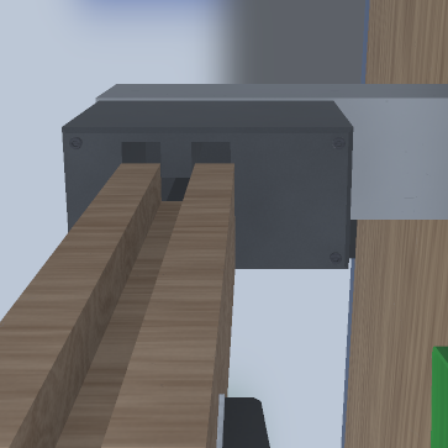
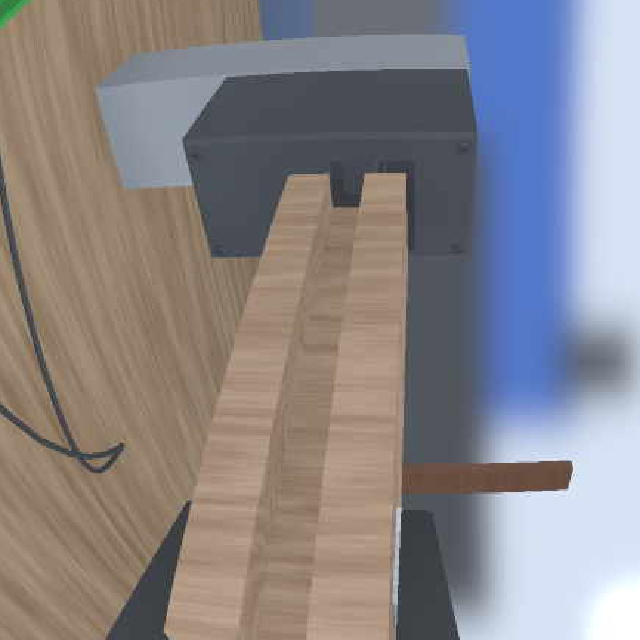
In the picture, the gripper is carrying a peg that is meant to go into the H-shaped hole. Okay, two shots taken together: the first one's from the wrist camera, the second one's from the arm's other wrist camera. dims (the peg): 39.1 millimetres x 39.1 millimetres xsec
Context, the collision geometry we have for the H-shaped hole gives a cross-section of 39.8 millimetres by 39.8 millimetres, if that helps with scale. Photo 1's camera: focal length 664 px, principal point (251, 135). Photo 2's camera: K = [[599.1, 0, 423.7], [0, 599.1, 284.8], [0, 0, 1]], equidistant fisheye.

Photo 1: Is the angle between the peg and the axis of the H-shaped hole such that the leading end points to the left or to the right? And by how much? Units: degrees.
0 deg
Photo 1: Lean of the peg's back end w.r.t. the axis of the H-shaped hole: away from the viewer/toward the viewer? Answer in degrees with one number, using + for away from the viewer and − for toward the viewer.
0
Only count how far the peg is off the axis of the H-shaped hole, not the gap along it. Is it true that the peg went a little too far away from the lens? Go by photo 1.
Yes
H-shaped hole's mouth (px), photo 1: (177, 194)
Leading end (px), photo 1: (179, 216)
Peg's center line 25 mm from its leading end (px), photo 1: (170, 242)
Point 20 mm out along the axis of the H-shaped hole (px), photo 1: (170, 211)
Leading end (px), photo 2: (351, 219)
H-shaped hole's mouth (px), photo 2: (361, 207)
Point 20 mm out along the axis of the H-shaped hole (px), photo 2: (356, 240)
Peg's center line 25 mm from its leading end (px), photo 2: (343, 265)
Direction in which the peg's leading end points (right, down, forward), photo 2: [0.00, -0.66, 0.75]
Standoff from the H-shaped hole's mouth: 13.7 mm
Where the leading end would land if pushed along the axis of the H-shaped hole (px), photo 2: (354, 198)
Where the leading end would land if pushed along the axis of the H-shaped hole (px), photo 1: (183, 204)
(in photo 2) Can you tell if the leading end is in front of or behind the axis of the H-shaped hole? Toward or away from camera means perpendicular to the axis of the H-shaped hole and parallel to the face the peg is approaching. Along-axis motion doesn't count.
In front
